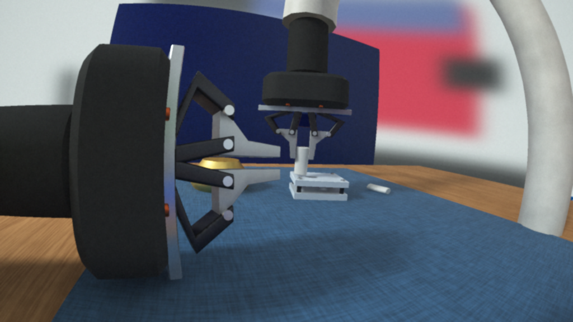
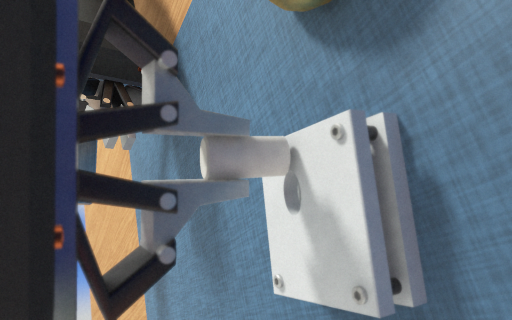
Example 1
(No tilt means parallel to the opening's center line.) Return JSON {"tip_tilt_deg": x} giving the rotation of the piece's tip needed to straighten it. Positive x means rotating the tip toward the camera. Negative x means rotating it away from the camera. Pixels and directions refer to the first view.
{"tip_tilt_deg": 4}

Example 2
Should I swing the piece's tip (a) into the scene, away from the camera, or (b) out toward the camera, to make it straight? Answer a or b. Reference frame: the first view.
b

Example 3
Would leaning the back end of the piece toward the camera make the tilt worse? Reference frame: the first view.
Yes

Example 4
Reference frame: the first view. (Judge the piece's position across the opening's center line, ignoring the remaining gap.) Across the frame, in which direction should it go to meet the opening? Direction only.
right
